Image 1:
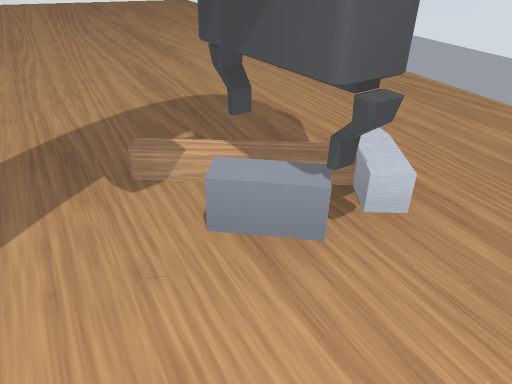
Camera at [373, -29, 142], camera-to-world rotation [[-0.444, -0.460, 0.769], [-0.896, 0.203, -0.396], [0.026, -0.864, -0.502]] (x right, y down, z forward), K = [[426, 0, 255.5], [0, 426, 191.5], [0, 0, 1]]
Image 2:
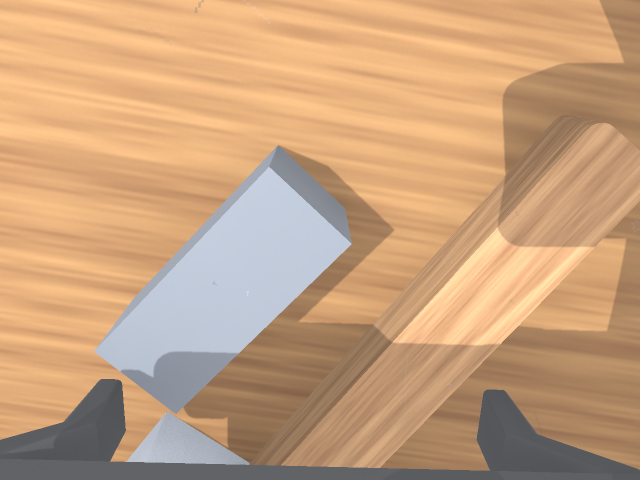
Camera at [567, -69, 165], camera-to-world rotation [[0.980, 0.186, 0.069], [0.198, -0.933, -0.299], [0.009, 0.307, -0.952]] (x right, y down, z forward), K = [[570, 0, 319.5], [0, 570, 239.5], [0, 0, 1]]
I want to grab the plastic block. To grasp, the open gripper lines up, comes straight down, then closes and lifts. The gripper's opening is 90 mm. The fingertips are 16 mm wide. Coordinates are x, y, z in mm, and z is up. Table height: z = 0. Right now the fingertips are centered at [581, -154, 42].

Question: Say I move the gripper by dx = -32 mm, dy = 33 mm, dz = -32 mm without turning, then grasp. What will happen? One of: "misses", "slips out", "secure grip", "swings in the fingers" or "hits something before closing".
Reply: secure grip

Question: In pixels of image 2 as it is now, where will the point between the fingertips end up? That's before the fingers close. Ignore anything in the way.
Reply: [214, 230]

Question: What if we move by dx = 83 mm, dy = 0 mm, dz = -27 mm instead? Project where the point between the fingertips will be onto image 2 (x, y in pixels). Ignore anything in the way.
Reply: [569, 405]

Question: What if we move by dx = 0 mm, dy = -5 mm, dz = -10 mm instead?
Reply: [300, 406]
